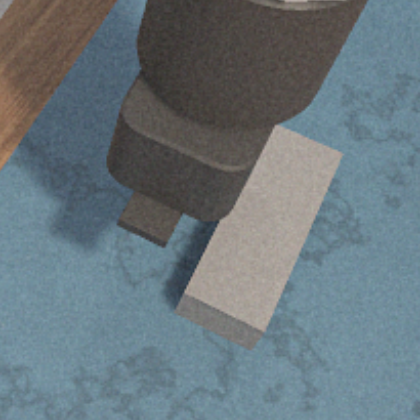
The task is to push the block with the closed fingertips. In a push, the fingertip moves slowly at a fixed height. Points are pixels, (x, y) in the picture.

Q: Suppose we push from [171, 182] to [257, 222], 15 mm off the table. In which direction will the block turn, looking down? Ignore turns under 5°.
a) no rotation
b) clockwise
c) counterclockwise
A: a
